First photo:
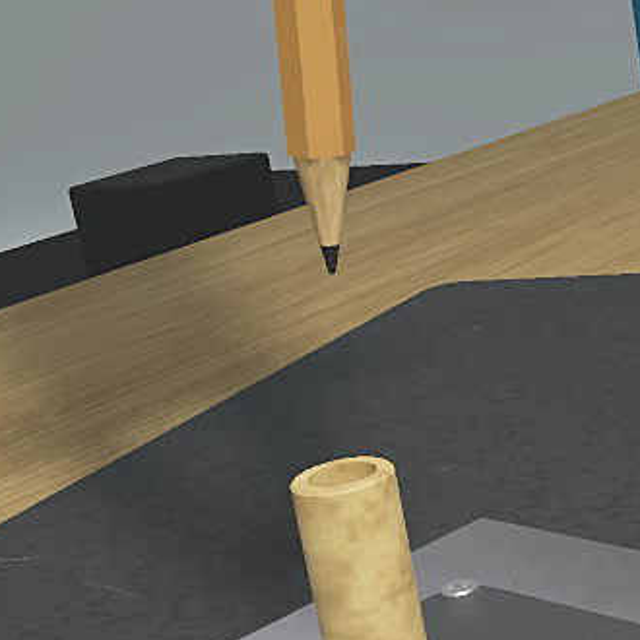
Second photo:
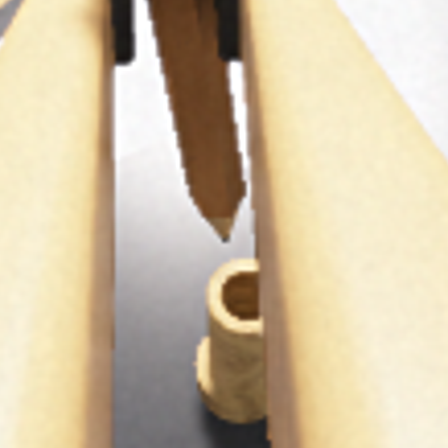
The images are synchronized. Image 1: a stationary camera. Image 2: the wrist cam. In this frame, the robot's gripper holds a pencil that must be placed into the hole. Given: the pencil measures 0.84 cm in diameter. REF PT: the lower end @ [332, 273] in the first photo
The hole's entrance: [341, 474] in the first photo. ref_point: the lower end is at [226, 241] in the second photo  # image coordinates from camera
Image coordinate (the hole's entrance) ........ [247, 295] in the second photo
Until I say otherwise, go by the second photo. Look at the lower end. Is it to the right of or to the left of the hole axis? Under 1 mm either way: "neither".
left
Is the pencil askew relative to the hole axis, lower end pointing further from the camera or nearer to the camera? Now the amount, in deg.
3 degrees nearer
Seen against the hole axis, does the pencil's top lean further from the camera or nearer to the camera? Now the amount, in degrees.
3 degrees further
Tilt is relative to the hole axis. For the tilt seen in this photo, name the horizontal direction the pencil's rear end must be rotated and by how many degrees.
Right, 6°
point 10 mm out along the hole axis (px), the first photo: [327, 399]
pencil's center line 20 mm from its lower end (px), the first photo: [318, 112]
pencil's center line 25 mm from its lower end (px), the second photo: [211, 159]
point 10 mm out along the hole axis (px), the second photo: [248, 273]
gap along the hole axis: 25.5 mm
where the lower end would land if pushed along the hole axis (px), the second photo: [223, 300]
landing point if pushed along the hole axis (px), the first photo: [369, 465]
